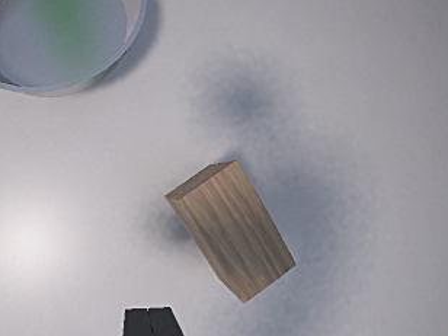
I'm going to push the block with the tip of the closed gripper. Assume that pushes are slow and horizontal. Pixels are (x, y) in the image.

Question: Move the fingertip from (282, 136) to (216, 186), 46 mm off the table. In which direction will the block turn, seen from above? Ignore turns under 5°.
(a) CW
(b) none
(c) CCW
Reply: c

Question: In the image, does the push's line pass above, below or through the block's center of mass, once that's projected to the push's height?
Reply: Above it
